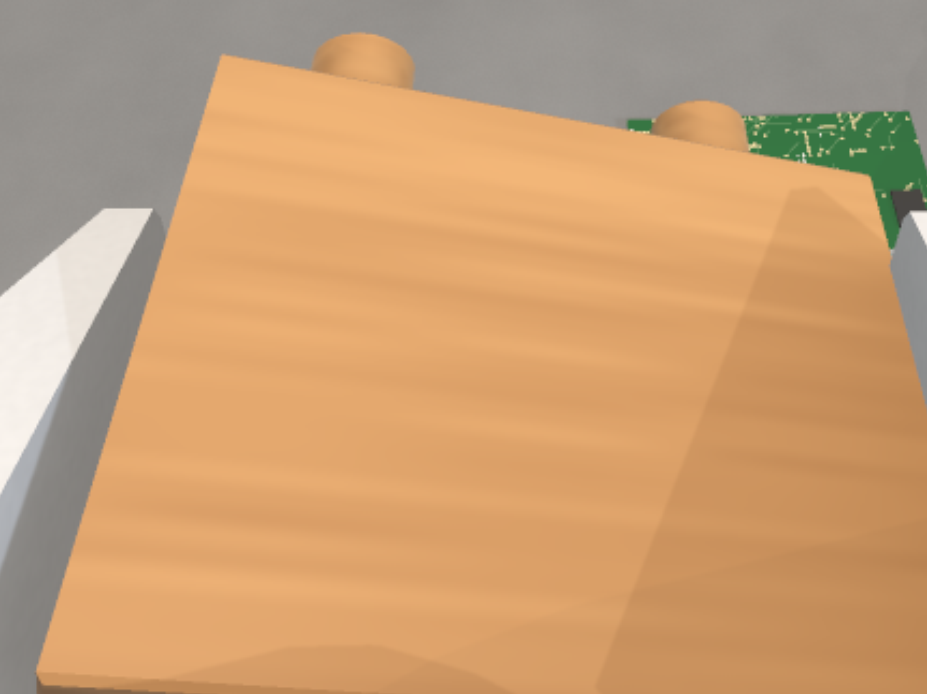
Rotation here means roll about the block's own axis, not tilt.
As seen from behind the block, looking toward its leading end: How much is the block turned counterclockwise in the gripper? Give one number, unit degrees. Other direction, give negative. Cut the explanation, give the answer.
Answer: -16
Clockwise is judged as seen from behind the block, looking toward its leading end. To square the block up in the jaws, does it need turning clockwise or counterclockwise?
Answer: counterclockwise
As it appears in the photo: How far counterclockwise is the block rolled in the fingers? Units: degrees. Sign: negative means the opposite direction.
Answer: -16
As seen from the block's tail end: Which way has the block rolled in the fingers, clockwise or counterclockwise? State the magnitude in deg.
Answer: clockwise, 16°
